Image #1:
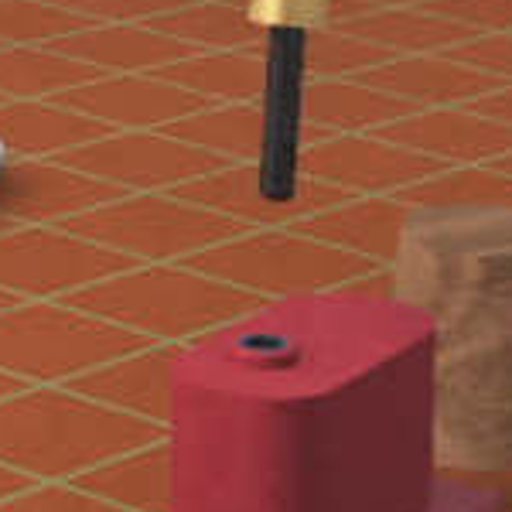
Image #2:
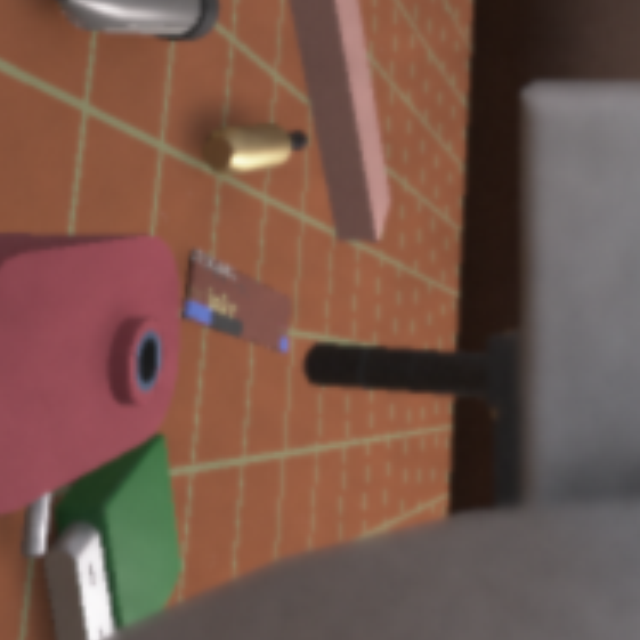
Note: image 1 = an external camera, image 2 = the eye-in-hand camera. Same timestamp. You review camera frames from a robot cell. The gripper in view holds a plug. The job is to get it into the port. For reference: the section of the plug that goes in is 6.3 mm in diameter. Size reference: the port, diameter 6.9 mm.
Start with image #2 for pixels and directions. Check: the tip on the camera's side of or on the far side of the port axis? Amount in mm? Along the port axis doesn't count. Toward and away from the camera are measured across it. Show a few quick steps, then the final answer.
Image #2: tip at [310, 363], port at [148, 360]
Image #1: tip at [275, 199], port at [263, 342]
Let g be the gap along the axis, d the offset away from image #2's camera, and s the offset downward in image #2
s ≈ 0.1 mm
In image #2 it looks 22.0 mm out along the axis: 0.92 g + 0.39 d = 22.0
In image #1 it looks 24.9 mm out along the axis: 0.95 g - 0.25 d + 0.2 s = 24.9
Solving: g = 25.3 mm, d = -3.3 mm
Answer: Camera's side, 3.3 mm

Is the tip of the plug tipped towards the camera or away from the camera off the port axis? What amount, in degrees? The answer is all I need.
Away, 10°

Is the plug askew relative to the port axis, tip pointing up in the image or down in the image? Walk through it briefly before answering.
Tip at [310, 363]
20 mm back along its center line: [438, 372]
If it were straight, that would be at [445, 364]
The difference has a component of 7.5 px down in the image
At about 6.97 px/mm, that's 7.5 / 6.97 = 1.1 mm
Its rear end leans asin(1.1 / 20) = 3° that way, so its tip points up in the image
Answer: Up

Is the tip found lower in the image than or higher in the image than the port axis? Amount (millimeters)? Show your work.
Tip at [310, 363], port at [148, 360]
Gap along the axis ≈ 25.4 mm
Pushed straight in, it lands at [137, 361]
Its miss has a component of 0.7 px down in the image
Scale that way ≈ 6.85 px/mm
Offset = 0.7 / 6.85 = 0.1 mm
Answer: Lower, 0.1 mm

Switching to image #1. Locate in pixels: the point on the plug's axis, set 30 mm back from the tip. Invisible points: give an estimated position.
[287, 23]

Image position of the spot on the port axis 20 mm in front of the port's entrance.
[263, 233]

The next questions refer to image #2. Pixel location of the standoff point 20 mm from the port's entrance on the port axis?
[281, 362]

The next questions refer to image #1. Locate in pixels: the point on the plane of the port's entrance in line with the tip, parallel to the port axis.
[275, 338]

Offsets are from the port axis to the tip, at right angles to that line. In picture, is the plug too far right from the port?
Yes
